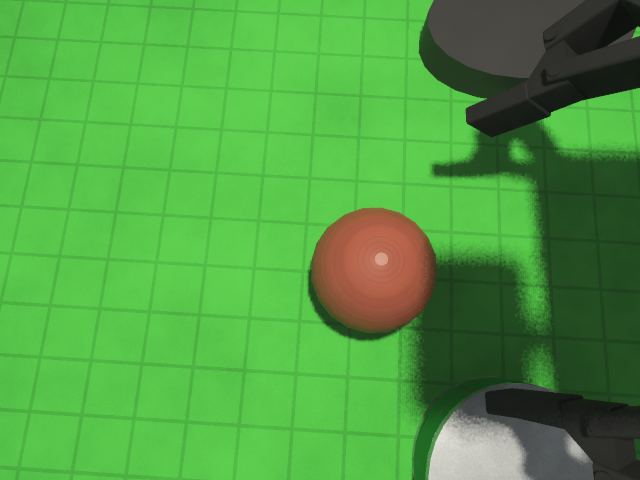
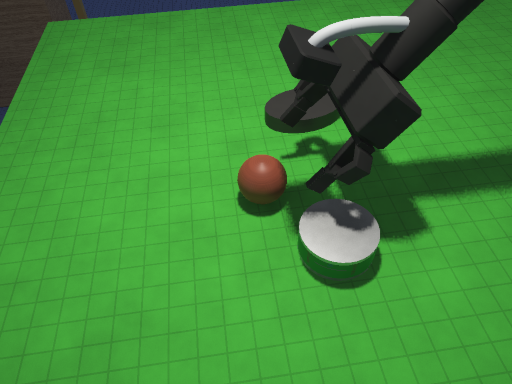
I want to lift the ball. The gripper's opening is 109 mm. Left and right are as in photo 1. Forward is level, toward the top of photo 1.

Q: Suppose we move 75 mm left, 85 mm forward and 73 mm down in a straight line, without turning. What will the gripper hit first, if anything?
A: The ball
